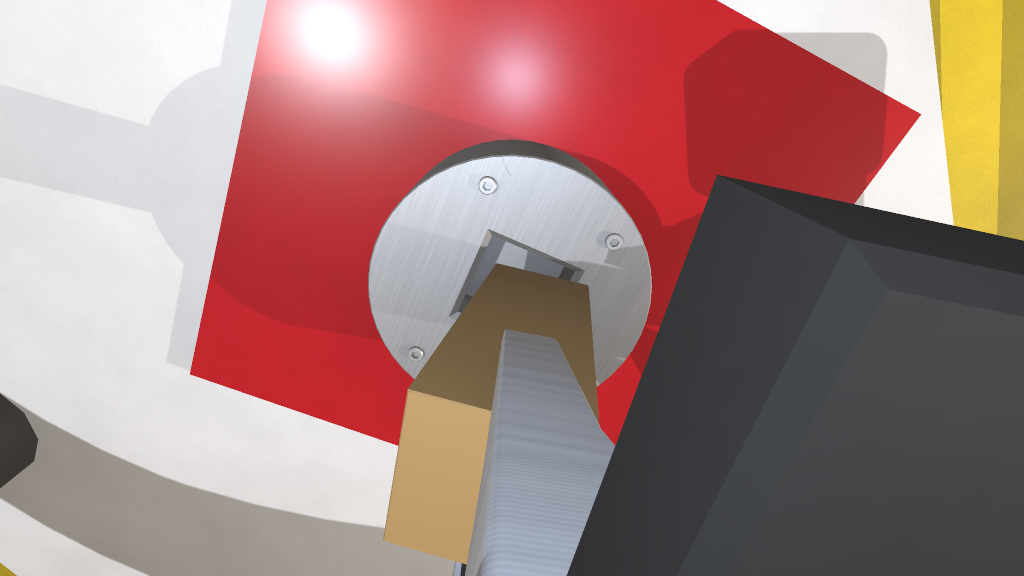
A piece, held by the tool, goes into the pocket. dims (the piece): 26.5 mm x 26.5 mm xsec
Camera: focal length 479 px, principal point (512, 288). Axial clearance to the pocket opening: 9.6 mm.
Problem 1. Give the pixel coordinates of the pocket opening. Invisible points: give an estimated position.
(515, 294)
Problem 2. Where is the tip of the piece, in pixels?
(531, 317)
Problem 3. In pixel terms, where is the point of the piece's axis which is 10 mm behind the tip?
(528, 329)
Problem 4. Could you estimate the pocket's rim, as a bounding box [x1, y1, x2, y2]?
[457, 237, 575, 345]
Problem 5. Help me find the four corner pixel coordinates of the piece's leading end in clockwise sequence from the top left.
(496, 262), (588, 285), (565, 368), (479, 346)
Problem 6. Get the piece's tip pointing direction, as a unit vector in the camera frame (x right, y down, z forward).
[0.13, -0.28, 0.95]
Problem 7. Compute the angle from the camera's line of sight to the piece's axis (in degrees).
20°
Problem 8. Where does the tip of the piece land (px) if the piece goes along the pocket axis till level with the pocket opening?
(531, 302)
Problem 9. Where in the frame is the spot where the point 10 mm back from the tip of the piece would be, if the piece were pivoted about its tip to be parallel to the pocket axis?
(532, 334)
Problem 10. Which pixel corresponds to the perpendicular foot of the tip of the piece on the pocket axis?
(515, 308)
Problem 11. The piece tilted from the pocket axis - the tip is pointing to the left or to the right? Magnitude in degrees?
Right, 7°
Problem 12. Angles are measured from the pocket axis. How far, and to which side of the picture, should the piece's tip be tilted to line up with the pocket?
7° to the left
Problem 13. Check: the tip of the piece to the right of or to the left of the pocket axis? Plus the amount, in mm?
Right, 5 mm
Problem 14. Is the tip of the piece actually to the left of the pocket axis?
No
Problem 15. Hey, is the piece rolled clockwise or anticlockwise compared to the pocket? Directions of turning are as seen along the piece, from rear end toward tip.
Anticlockwise
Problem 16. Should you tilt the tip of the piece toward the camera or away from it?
toward
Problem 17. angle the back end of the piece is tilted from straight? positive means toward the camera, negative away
+8°
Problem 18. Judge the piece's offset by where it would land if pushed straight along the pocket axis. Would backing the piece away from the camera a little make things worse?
Yes
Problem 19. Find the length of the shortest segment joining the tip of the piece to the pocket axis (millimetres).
6 mm
